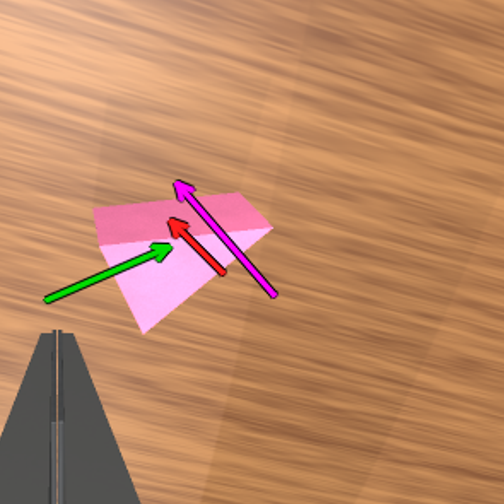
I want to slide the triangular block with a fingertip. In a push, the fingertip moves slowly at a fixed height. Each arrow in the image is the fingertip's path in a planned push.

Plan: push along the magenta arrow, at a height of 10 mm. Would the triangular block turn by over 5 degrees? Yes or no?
Yes
